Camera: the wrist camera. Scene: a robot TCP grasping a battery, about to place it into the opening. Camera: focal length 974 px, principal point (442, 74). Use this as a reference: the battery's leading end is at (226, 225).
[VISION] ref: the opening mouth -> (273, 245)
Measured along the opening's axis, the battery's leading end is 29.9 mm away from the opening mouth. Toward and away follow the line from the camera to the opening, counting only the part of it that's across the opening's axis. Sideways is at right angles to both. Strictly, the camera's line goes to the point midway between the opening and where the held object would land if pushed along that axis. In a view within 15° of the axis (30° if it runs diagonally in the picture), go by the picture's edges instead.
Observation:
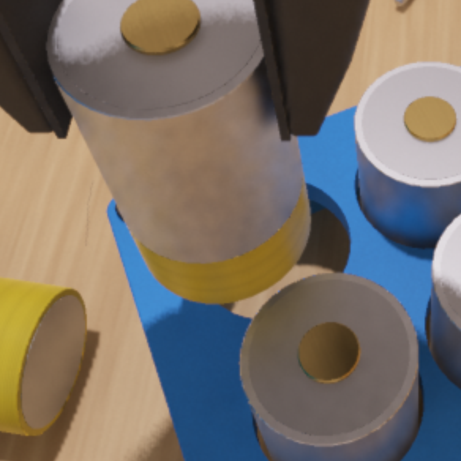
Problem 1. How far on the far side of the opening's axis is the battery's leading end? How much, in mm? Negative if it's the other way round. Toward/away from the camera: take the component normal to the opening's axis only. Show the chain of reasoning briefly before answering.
Tip at (226, 225), opening at (273, 245)
Gap along the axis ≈ 29.9 mm
Pushed straight in, it lands at (247, 290)
Its miss has a component of 35.5 px to the near side
Scale that way ≈ 4.0 px/mm
Offset = 35.5 / 4.0 = 8.9 mm
Answer: -8.9
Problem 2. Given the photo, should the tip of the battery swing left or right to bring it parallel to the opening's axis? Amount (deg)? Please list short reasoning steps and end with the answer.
Tip at (226, 225)
50 mm back along its center line: (176, 71)
If it were straight, that would be at (176, 71)
The difference has a component of 0.0 px right
At about 6.66 px/mm, that's 0.0 / 6.66 = 0.0 mm
Its tail end leans asin(0.0 / 50) = 0° that way
Answer: 0°
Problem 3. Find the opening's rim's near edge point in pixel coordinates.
(293, 314)
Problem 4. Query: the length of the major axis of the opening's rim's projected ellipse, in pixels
159
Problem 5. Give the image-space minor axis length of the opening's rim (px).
137
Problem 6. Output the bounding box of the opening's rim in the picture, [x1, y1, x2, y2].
[194, 178, 350, 318]
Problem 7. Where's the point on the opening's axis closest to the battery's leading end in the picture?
(255, 177)
